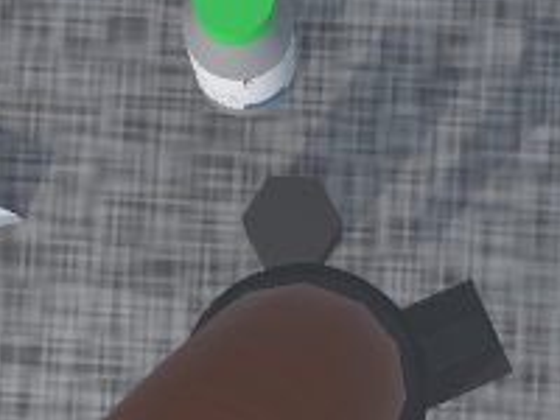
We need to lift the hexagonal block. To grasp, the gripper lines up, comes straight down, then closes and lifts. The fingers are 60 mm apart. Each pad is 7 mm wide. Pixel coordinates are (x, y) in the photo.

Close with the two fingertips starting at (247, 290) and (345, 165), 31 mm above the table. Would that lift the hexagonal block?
Yes
